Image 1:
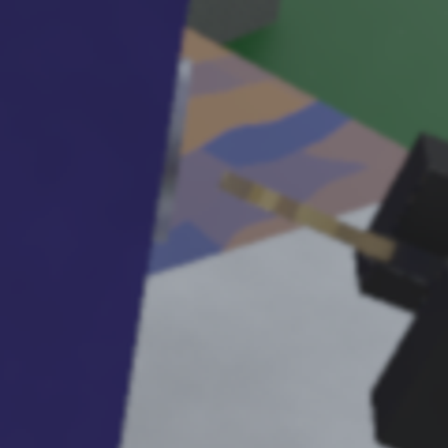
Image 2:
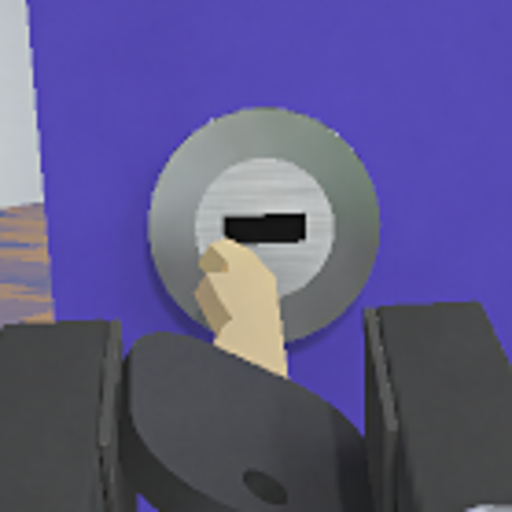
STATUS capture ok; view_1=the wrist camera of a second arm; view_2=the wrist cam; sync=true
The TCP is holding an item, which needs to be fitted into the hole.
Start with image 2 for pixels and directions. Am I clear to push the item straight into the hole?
Not yet. Tilt the item's tail end 3 degrees left and 19 degrees up in the image, pivoting on its tip. Twist it 31 degrees counterclockwise, as seen from its tail end. Move the item 3 mm right and 1 mm up in the image. Then slide it straight in.

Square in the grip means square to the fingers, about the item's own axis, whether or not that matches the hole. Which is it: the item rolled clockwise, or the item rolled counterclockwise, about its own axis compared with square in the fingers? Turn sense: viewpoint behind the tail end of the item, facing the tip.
clockwise

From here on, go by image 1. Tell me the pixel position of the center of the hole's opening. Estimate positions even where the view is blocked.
[178, 150]

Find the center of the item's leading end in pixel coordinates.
[223, 180]

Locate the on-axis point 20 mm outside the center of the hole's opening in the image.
[334, 171]

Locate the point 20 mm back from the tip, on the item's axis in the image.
[362, 240]

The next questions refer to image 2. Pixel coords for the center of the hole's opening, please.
[264, 229]

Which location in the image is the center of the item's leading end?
[231, 253]

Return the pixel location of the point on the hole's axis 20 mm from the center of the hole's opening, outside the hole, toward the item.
[267, 259]

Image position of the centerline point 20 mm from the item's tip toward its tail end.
[241, 360]

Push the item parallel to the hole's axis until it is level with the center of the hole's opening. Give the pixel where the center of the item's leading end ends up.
[232, 244]

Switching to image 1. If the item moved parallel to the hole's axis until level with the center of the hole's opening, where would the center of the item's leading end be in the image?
[175, 173]

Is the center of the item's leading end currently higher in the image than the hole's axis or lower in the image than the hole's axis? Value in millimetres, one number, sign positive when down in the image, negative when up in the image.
3

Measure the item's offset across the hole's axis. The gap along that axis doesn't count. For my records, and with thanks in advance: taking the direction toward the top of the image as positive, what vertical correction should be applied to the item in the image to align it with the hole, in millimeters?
+3 mm
